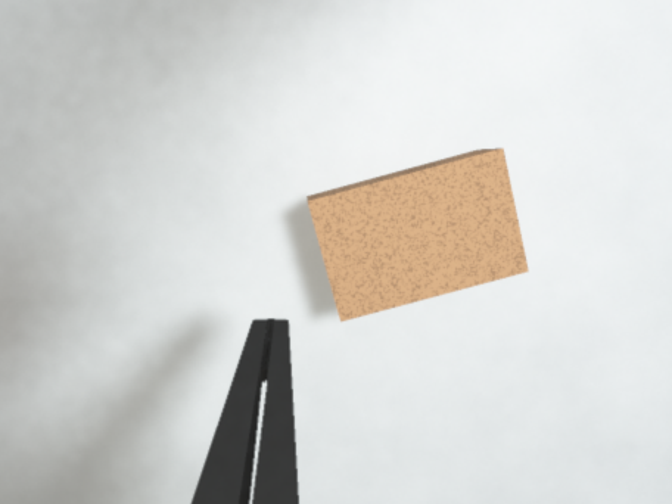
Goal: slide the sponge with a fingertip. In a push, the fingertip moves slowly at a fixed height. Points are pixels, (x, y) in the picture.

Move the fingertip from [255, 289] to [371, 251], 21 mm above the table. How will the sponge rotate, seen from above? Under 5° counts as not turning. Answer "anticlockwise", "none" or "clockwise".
none

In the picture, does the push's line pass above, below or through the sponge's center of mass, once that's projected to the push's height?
Through it

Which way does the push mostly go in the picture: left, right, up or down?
right
